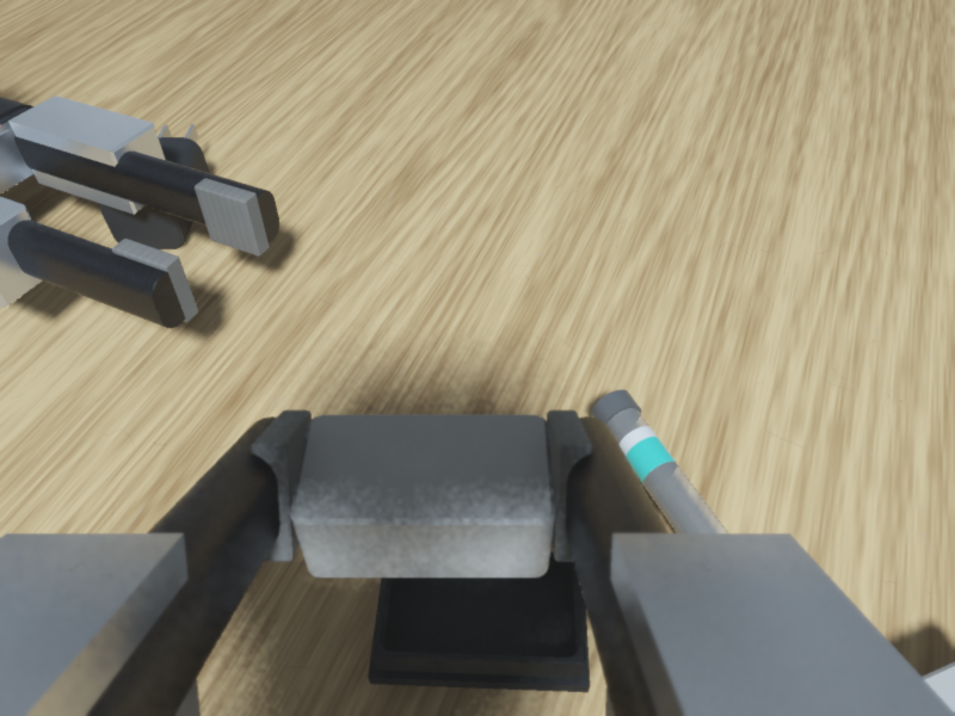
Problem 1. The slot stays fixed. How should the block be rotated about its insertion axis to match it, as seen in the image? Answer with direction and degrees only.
clockwise 2.5 degrees
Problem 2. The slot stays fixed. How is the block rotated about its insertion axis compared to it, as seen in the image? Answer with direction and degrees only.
counterclockwise 2.5 degrees
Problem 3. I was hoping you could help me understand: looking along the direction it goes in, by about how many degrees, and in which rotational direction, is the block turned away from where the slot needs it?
2.5° counterclockwise
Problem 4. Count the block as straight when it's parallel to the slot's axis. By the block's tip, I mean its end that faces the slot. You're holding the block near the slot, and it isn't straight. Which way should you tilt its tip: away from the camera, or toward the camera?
away
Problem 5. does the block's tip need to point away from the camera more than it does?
yes
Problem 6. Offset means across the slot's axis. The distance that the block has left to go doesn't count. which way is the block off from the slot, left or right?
left
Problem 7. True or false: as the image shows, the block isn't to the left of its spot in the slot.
False
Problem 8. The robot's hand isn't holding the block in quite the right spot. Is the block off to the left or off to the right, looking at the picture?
It's off to the left.
